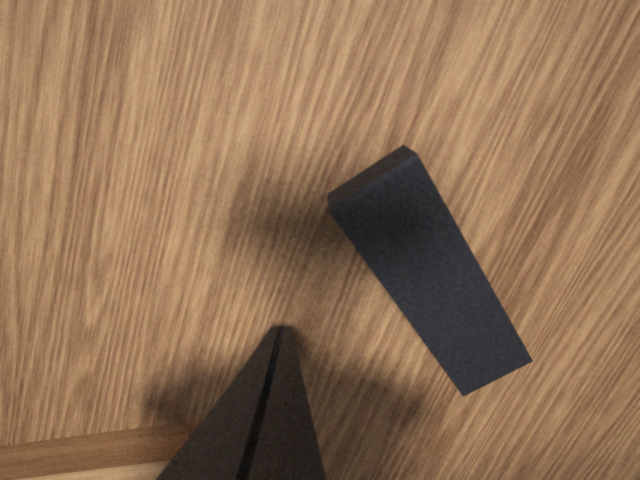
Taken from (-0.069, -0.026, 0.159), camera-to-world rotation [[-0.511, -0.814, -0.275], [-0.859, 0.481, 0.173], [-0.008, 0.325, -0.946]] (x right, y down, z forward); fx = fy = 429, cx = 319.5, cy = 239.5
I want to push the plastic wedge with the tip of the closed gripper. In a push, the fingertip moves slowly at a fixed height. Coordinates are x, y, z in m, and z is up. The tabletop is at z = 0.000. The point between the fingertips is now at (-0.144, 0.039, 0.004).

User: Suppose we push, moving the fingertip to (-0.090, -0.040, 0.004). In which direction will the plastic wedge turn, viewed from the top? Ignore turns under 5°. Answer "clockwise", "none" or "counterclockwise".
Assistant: clockwise

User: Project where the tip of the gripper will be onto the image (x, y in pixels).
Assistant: (390, 127)

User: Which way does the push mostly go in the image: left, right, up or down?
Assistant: up
